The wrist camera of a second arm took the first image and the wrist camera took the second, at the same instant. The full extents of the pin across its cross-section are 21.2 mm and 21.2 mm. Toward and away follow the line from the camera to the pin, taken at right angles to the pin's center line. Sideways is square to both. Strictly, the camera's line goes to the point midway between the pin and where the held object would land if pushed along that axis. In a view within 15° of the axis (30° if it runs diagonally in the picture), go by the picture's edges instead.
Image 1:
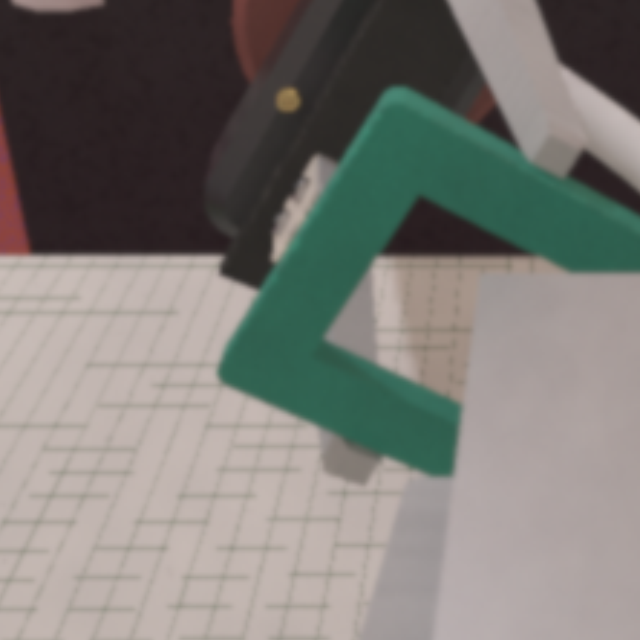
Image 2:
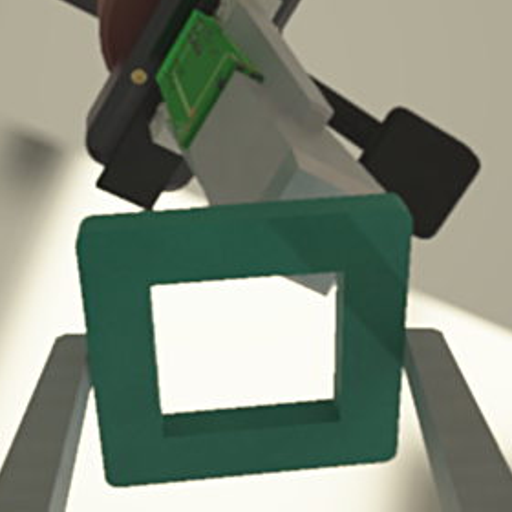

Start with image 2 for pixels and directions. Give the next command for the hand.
Tilt the held piece's back end 6 deg right, pivoting on its leading end. Twist it 34 deg clockwise, as seen from its back end. Shift the held piece 16.5 mm right and 3.2 mm closer to the camera. Then guide it straight on.

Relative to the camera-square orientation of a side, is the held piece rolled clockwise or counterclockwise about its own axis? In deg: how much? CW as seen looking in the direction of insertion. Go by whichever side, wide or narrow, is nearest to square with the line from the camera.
6 deg clockwise
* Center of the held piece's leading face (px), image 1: [456, 323]
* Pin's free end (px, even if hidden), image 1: [576, 340]
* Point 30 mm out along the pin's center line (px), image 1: [575, 200]
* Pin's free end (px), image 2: [313, 231]
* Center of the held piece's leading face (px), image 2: [246, 335]
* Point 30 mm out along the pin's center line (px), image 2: [385, 348]
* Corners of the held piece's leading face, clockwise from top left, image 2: [76, 214], [402, 190], [388, 437], [107, 463]
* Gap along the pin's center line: 12.2 mm
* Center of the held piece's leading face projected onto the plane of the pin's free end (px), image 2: [230, 289]
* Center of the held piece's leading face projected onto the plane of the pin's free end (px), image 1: [446, 389]

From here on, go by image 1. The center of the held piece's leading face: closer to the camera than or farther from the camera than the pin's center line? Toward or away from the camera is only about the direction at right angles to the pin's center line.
Farther

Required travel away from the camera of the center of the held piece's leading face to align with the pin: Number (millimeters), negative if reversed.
-8.4

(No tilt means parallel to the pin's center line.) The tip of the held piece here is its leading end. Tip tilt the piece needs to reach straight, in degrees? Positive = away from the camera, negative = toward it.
+4°

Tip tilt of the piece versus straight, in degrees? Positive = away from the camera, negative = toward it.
-4°
